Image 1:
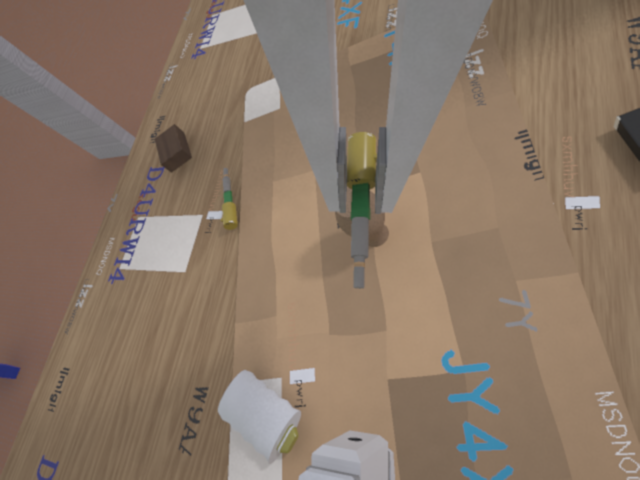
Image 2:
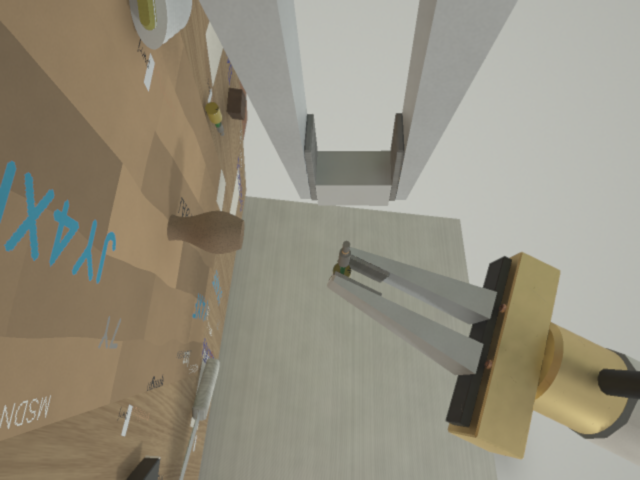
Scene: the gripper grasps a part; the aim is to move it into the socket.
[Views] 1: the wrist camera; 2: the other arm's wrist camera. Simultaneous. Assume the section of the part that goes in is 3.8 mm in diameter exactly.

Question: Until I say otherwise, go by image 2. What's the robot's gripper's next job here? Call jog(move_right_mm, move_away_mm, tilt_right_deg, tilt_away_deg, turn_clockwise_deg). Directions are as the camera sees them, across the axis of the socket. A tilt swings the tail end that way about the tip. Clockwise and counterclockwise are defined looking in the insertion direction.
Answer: jog(2.0, -0.8, 4, -2, 0)
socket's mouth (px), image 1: (355, 439)
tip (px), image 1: (358, 287)
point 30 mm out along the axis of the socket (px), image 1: (357, 342)
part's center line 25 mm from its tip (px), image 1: (360, 220)
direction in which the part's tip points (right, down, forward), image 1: [-0.05, 0.95, -0.30]
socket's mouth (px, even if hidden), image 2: (351, 193)
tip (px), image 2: (346, 244)
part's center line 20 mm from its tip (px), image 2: (344, 258)
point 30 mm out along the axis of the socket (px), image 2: (350, 228)
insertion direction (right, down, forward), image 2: [-0.06, -0.44, -0.90]
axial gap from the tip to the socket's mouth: 48.3 mm
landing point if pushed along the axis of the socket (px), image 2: (345, 191)
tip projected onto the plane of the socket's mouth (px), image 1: (355, 437)
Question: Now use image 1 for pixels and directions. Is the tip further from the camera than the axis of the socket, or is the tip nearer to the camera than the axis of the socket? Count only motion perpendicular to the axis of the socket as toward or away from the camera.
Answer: further
